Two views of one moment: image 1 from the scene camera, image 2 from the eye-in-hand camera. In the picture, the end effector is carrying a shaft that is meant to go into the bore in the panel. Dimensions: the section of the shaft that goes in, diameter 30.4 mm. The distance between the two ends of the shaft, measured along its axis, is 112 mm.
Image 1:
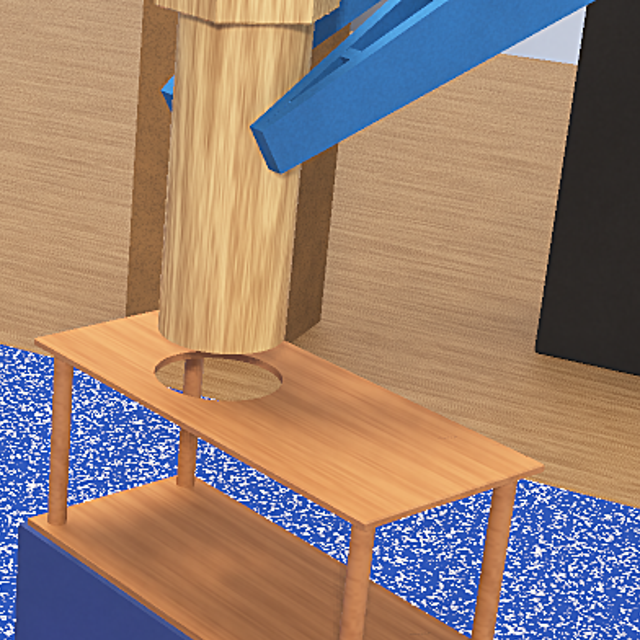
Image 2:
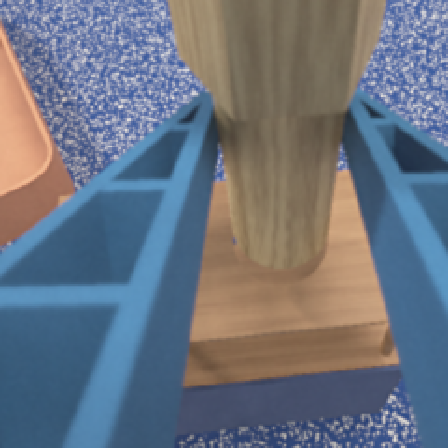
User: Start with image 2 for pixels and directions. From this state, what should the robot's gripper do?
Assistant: It's lined up and straight, so slide it straight in.

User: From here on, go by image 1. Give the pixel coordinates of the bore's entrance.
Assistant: (218, 375)

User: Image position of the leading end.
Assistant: (221, 330)

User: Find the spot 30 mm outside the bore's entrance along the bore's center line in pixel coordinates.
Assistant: (227, 257)

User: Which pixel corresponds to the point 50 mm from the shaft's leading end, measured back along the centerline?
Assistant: (237, 127)

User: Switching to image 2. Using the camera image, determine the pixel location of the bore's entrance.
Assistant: (280, 239)

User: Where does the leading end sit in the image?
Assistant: (280, 222)

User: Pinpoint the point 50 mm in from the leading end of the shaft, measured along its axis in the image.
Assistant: (280, 128)

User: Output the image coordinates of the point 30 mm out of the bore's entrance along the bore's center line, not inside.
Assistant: (280, 193)

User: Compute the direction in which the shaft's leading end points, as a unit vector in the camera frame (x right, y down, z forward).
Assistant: [0.02, 0.62, 0.79]

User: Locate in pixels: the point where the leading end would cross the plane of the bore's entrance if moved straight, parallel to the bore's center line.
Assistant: (280, 239)

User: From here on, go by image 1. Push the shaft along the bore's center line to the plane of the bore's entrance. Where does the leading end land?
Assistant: (217, 374)
